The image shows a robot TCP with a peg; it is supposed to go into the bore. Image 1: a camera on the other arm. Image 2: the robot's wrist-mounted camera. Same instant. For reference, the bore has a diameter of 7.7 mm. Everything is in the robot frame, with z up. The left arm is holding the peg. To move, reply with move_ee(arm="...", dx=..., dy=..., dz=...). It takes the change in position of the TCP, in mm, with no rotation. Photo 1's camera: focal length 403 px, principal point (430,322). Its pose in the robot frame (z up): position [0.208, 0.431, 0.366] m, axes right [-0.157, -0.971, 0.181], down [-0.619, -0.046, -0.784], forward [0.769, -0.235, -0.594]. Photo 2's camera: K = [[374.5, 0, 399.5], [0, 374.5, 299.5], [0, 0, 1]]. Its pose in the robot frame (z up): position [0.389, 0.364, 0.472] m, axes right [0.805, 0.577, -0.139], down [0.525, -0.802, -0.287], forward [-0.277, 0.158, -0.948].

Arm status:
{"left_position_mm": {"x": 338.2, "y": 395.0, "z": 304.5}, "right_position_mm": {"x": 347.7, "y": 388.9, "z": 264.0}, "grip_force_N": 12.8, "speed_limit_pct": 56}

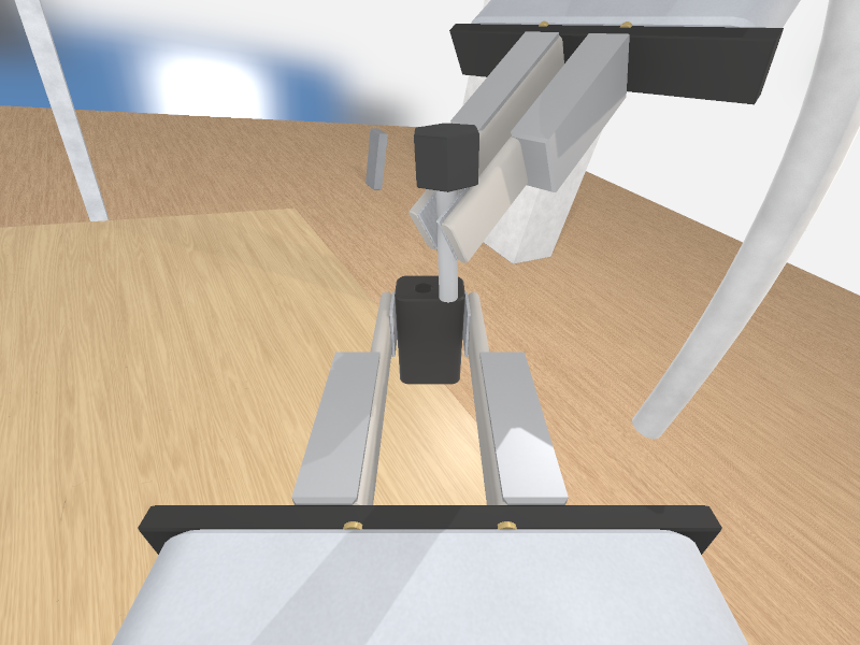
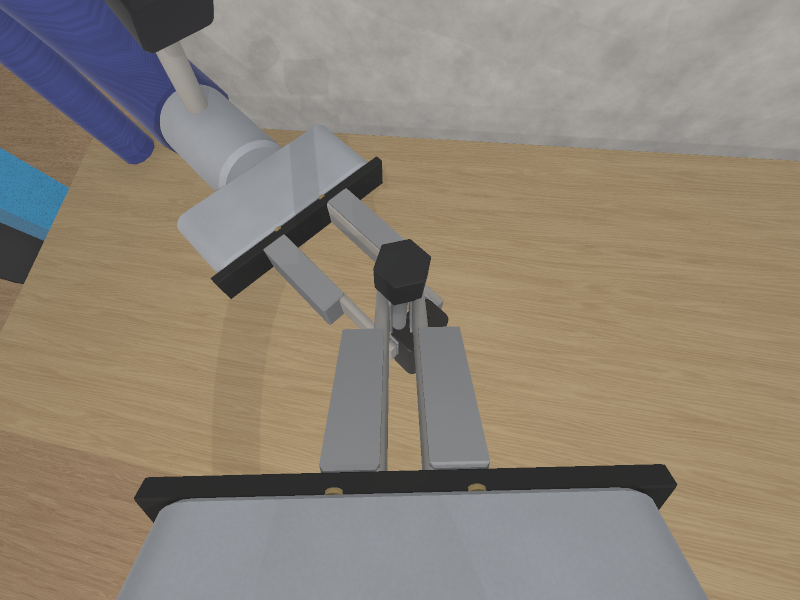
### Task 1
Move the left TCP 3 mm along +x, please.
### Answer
move_ee(arm="left", dx=3.0, dy=0.0, dz=0.0)
